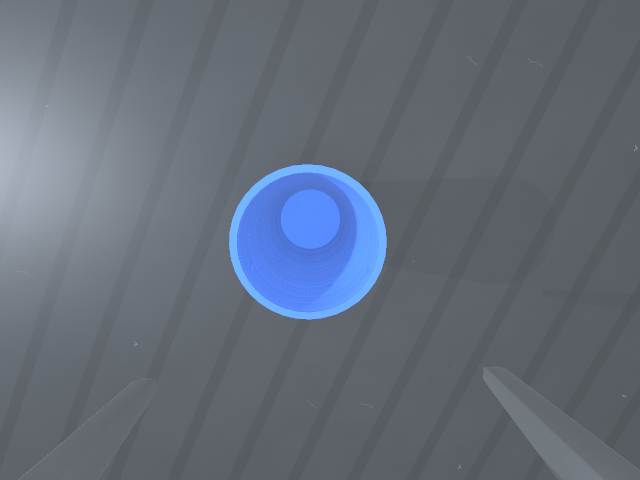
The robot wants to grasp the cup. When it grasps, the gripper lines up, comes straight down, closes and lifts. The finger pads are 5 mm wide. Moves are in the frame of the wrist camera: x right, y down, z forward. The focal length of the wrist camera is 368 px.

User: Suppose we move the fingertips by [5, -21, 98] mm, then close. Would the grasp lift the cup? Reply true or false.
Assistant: false

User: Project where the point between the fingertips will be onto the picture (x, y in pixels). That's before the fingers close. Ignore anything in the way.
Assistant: [328, 278]

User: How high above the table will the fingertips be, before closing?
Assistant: 65 mm

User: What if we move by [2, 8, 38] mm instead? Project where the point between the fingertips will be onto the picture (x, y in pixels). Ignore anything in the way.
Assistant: [324, 364]

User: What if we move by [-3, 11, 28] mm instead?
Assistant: [311, 380]

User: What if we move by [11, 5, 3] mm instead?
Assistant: [354, 391]

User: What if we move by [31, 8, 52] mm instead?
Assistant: [388, 353]

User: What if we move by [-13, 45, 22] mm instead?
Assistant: [286, 476]

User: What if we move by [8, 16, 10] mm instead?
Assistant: [345, 415]

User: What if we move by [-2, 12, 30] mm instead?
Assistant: [315, 380]

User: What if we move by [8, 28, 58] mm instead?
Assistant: [338, 391]
